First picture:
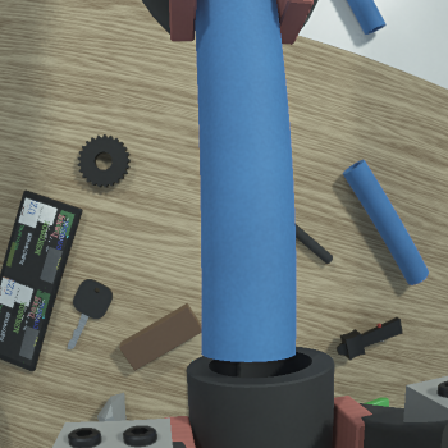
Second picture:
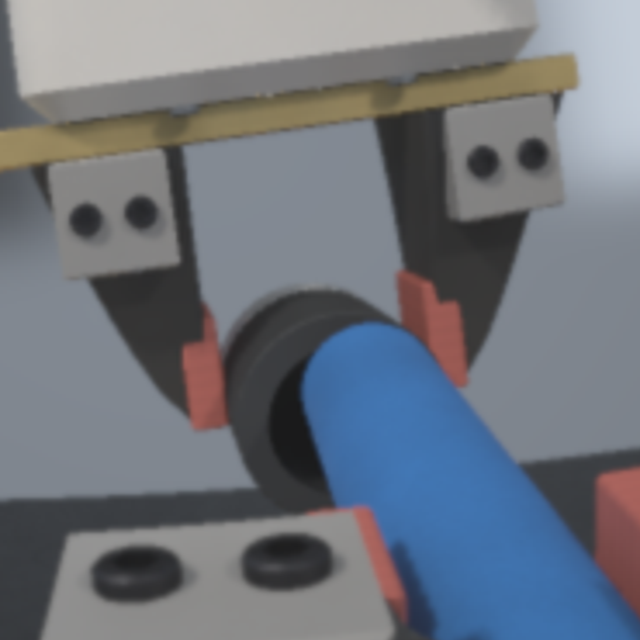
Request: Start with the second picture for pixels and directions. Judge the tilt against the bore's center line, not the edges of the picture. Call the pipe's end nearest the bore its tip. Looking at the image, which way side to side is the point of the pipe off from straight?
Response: Right

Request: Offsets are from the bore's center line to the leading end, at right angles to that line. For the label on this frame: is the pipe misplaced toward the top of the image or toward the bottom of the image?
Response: Top

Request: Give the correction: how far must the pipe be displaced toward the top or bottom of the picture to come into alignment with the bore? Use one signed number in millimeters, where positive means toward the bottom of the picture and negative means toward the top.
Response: +5.4 mm

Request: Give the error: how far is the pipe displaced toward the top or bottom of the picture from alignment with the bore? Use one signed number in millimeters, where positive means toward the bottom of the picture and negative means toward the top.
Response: -5.4 mm

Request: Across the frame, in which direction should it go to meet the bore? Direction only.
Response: left

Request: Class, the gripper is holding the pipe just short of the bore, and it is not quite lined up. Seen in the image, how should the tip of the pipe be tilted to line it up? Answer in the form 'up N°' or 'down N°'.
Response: down 4°

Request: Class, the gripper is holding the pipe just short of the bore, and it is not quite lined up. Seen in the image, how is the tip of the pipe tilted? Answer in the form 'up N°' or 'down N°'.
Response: up 4°

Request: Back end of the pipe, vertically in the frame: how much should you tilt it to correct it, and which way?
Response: 4°, up
